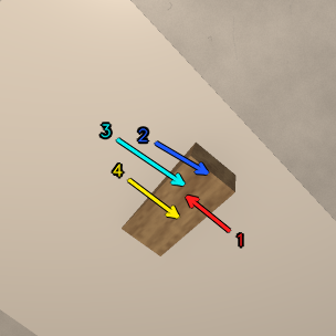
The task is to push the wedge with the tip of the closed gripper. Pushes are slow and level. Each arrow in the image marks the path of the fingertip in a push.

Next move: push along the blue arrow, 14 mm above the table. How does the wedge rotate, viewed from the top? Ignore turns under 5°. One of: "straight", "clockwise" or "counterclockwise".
clockwise
